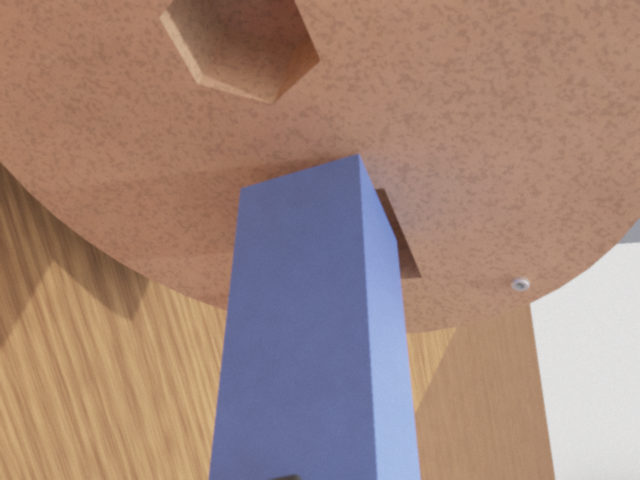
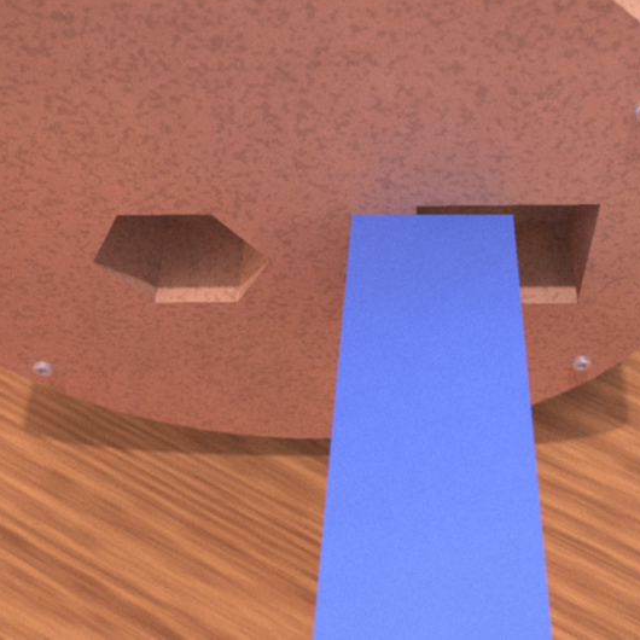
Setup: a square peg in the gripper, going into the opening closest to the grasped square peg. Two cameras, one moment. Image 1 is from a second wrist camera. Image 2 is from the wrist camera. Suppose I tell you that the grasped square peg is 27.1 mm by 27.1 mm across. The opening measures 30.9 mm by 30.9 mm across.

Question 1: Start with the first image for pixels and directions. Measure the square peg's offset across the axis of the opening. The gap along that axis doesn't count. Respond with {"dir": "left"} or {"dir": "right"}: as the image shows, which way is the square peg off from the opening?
{"dir": "left"}

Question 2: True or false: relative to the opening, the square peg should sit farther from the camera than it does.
True

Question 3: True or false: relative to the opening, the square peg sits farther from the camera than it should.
False

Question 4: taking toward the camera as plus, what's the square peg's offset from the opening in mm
+11 mm

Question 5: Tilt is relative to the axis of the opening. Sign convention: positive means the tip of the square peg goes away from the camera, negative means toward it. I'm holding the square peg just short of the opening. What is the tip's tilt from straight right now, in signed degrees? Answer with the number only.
8

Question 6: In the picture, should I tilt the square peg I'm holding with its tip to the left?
No

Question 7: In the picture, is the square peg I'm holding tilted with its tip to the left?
Yes

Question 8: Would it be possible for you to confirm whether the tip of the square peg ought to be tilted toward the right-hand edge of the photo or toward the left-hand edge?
It ought to be tilted toward the right-hand edge.
